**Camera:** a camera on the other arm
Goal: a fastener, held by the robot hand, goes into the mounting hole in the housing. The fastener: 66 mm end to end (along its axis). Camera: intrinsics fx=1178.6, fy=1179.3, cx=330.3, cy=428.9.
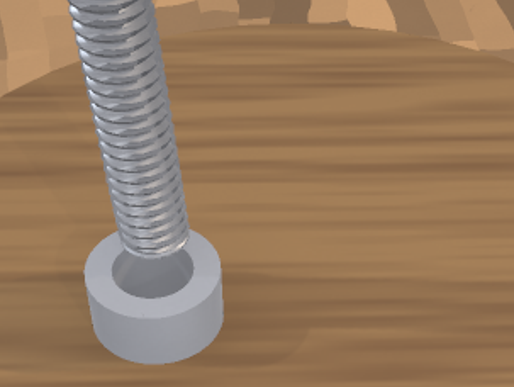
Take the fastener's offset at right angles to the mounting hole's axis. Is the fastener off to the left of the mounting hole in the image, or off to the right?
It's off to the right.
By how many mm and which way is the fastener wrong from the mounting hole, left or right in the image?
0.9 mm right
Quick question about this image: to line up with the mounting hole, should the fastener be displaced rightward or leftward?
It should be displaced leftward.
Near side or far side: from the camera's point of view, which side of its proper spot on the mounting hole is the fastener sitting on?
Far side
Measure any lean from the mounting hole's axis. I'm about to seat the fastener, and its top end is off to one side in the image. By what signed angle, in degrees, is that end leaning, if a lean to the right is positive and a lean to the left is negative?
-3°
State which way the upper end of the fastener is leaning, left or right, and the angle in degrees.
Left, 3 degrees
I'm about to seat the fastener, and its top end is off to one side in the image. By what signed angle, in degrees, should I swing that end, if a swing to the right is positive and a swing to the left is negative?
3°
